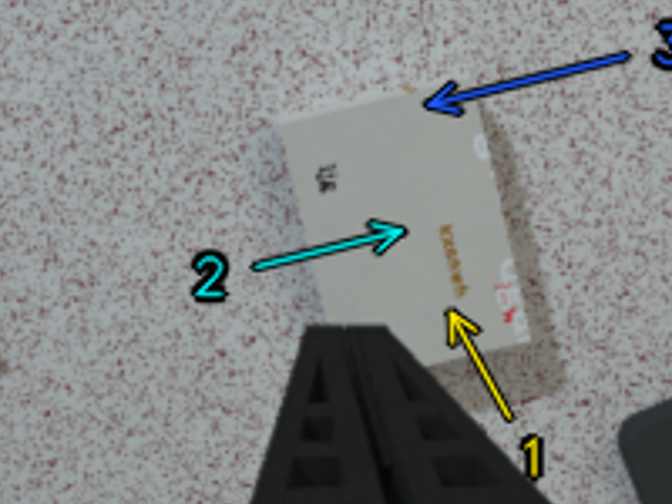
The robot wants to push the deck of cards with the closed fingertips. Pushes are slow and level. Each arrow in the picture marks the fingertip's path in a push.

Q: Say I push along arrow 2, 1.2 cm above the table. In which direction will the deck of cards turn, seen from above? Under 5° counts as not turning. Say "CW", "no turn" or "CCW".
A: no turn

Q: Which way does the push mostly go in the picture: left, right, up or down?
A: right

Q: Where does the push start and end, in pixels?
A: From [255, 266] to [400, 231]
